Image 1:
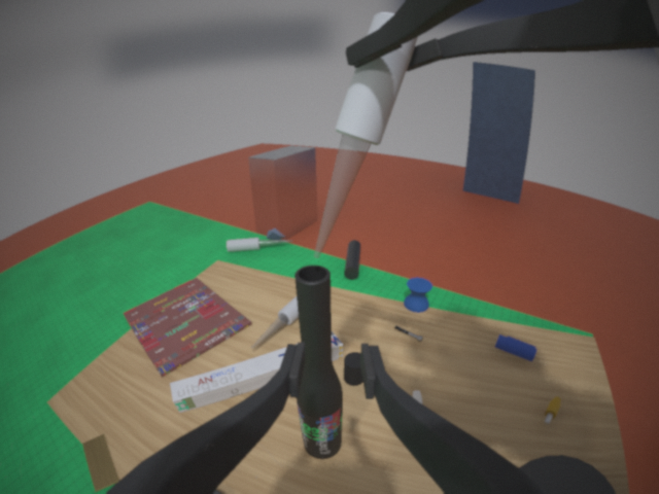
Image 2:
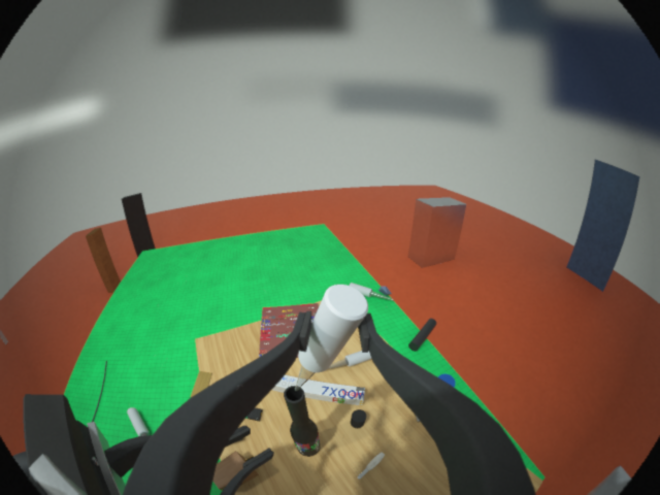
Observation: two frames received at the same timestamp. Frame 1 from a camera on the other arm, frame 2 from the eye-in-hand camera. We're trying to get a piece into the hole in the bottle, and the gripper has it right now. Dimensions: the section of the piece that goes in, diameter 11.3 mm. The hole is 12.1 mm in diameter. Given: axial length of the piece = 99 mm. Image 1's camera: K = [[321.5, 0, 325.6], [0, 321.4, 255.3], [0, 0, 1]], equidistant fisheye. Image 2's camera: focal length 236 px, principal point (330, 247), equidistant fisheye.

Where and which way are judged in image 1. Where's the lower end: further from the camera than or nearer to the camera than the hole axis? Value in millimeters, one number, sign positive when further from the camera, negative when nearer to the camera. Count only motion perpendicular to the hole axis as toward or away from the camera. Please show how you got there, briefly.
Image 1: lower end at (316, 256), hole at (312, 273)
Image 2: lower end at (296, 389), hole at (293, 393)
Let g be the gap along the axis, d the offset away from image 1's camera, and s the offset to the right in image 1
s ≈ 2.0 mm
In image 1 it looks 6.8 mm out along the axis: 0.85 g + 0.53 d = 6.8
In image 2 it looks 2.4 mm across the axis (right is positive): 0.78 d + 0.62 s = 2.4
Solving: g = 7.1 mm, d = 1.5 mm
Answer: 1.5
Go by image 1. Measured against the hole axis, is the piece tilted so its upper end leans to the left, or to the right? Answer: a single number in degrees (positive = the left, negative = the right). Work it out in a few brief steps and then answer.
Lower end at (316, 256)
50 mm back along its center line: (356, 140)
If it were straight, that would be at (312, 134)
The difference has a component of 45.0 px to the right
At about 2.75 px/mm, that's 45.0 / 2.75 = 16.4 mm
Its upper end leans asin(16.4 / 50) = 19° that way, so its lower end points to the left
Answer: -19
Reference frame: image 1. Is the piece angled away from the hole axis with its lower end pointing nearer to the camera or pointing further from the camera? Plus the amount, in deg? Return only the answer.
3° nearer
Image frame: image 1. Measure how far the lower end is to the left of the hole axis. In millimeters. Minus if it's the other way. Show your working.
Lower end at (316, 256), hole at (312, 273)
Gap along the axis ≈ 7.1 mm
Pushed straight in, it lands at (317, 271)
Its miss has a component of 4.7 px to the right
Scale that way ≈ 2.36 px/mm
Offset = 4.7 / 2.36 = 2.0 mm
Answer: -2.0
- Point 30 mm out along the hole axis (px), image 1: (309, 206)
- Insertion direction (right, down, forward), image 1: [0.02, 0.87, 0.49]
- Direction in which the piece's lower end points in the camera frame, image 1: [-0.30, 0.87, 0.40]
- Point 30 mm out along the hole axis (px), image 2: (288, 371)
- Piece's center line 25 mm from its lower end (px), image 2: (304, 376)
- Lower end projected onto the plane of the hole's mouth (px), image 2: (297, 394)
